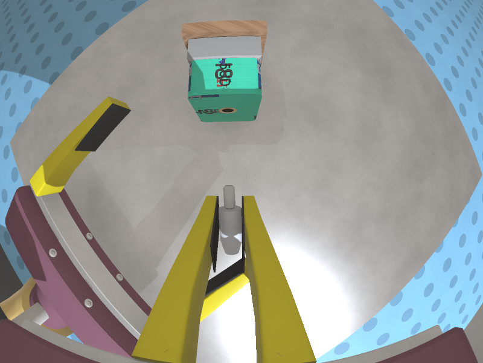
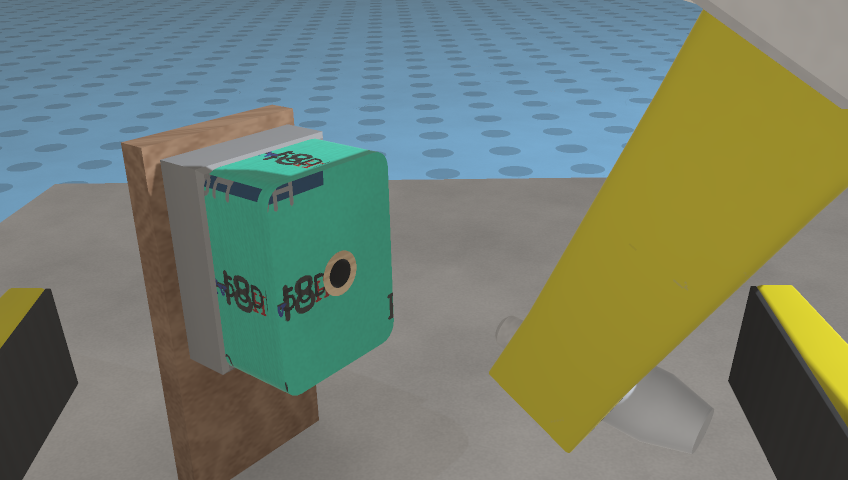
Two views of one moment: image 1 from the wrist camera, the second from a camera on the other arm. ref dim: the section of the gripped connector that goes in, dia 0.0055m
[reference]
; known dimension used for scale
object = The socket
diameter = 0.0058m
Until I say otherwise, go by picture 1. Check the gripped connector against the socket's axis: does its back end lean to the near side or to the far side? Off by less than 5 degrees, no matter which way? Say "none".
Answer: Far side
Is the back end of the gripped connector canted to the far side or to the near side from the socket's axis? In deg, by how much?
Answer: 10 degrees to the far side
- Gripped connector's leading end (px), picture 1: (228, 185)
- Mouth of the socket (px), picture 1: (227, 110)
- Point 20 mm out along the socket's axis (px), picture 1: (228, 150)
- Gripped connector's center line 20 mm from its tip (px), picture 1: (230, 225)
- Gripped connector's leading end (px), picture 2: (501, 328)
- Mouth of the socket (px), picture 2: (340, 273)
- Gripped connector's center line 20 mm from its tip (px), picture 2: (612, 385)
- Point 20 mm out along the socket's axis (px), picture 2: (422, 301)
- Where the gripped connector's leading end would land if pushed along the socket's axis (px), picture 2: (340, 273)
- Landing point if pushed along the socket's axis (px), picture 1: (227, 110)
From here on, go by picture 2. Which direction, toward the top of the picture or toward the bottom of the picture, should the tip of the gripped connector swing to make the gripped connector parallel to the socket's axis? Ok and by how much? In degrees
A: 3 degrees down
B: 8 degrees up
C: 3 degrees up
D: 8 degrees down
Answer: D
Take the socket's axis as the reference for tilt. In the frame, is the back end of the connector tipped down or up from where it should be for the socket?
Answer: down
